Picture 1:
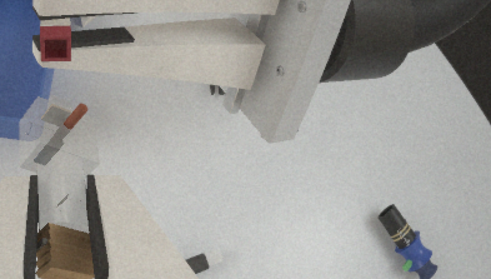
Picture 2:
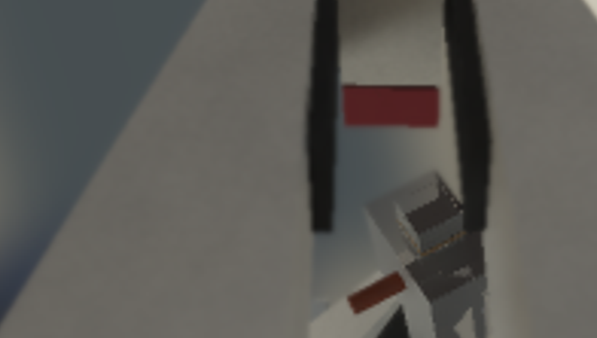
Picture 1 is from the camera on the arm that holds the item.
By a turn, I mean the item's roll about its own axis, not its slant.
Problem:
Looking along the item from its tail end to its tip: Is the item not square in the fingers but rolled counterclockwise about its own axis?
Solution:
No

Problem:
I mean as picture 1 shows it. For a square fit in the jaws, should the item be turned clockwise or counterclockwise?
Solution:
Counterclockwise

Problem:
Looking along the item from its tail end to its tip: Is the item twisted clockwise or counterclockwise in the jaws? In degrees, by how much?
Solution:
30.8° clockwise
